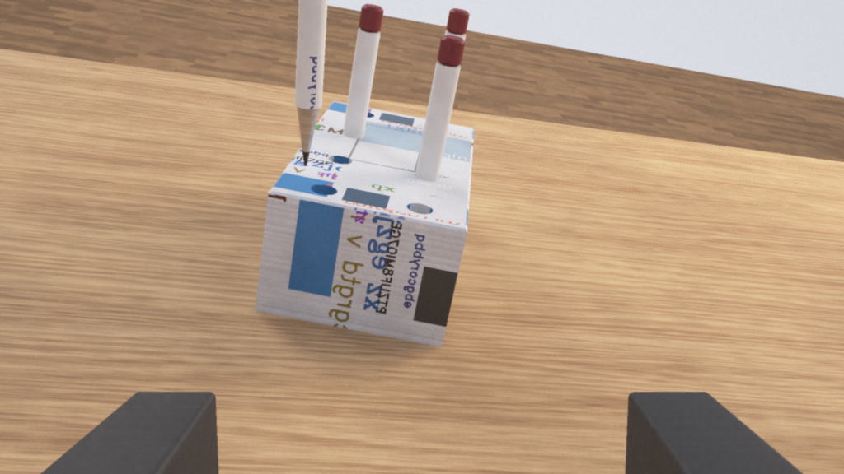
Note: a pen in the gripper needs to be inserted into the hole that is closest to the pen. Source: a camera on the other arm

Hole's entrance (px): (324, 189)
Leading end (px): (305, 165)
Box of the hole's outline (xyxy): [310, 184, 337, 195]
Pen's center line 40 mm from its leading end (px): (311, 36)
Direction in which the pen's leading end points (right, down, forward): [-0.10, 0.91, 0.41]
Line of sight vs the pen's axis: 70°
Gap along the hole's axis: 6.7 mm
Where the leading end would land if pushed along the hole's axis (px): (302, 185)
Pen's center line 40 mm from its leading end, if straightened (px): (322, 38)
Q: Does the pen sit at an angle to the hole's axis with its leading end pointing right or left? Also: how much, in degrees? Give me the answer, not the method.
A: Right, 4°
